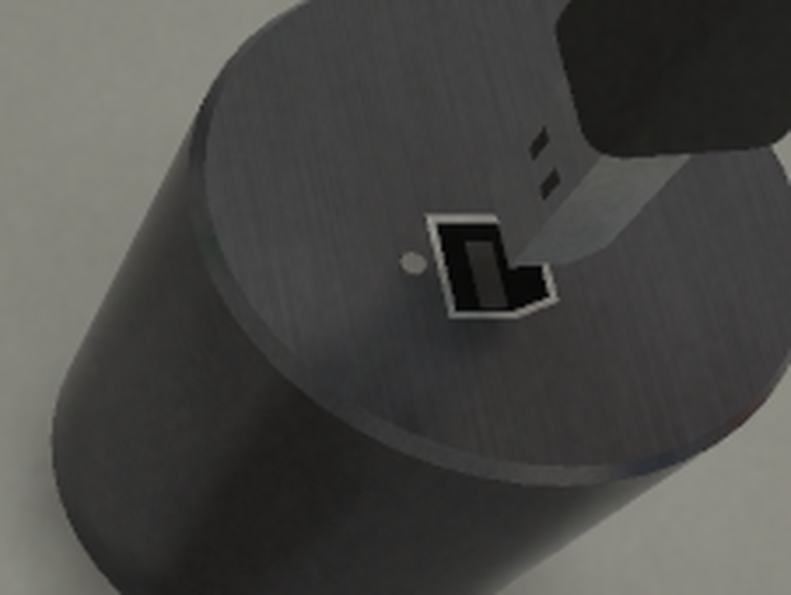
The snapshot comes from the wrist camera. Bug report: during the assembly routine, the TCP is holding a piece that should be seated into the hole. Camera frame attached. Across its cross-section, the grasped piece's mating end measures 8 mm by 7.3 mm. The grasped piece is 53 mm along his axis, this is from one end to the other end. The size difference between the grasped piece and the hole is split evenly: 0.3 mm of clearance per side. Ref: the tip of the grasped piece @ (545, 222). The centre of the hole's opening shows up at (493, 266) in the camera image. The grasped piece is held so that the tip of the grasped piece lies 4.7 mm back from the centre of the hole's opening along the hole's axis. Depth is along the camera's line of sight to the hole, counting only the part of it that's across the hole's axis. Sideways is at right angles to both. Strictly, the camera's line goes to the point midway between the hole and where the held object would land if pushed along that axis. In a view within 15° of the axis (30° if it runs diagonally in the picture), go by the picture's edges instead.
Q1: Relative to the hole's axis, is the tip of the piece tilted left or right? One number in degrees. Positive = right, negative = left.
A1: 3

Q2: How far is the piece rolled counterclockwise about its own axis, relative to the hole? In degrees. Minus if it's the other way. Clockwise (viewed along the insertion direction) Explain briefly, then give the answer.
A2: Across its tip, its midline runs from (495, 225) to (595, 218)
Matched to the hole, that would run from (495, 225) to (595, 218)
So it's rolled about 0°
So: 0

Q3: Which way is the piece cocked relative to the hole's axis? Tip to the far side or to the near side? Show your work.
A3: Tip at (545, 222)
10 mm back along its center line: (641, 108)
If it were straight, that would be at (653, 107)
The difference has a component of 7.0 px to the near side
At about 11.38 px/mm, that's 7.0 / 11.38 = 0.6 mm
Its back end leans asin(0.6 / 10) = 3° that way, so its tip points to the far side
So: Far side

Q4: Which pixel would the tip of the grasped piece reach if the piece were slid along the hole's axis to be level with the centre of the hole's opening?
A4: (502, 268)
